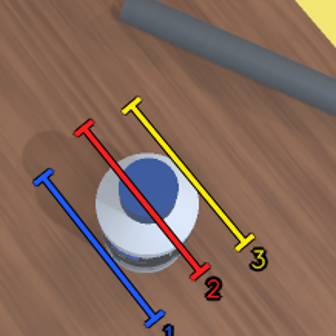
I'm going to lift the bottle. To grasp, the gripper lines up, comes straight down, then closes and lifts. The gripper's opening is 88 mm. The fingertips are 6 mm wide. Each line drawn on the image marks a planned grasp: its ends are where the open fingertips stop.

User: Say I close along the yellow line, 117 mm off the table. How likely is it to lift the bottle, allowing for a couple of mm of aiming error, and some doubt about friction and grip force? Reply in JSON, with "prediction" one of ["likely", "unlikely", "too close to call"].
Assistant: {"prediction": "unlikely"}
